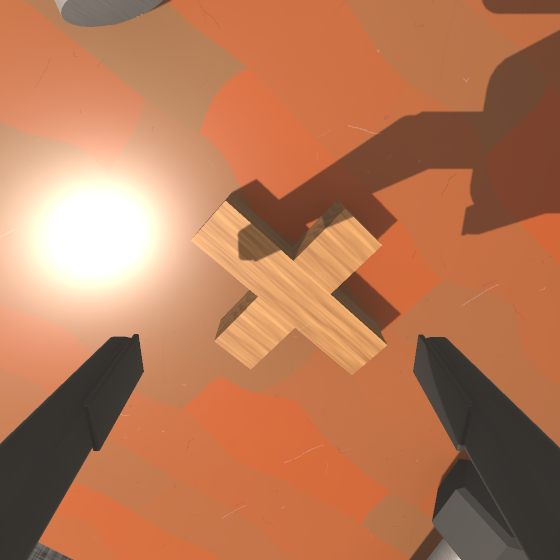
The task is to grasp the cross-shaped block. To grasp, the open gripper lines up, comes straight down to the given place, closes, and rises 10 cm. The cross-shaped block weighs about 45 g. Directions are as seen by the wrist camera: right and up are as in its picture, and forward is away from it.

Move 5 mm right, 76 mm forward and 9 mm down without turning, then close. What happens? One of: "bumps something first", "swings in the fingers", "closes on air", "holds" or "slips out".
bumps something first

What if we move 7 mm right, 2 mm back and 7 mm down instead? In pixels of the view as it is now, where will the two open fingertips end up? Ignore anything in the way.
[162, 380] and [440, 380]

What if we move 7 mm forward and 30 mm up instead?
[149, 248] and [407, 249]

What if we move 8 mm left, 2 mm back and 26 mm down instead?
[109, 448] and [388, 448]

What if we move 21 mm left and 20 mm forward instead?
[100, 341] and [332, 341]

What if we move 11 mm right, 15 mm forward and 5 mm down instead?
[192, 360] and [433, 360]

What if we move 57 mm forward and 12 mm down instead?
[188, 356] and [369, 356]

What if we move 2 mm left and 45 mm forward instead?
[175, 332] and [371, 332]

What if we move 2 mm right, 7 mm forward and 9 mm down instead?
[157, 379] and [415, 379]
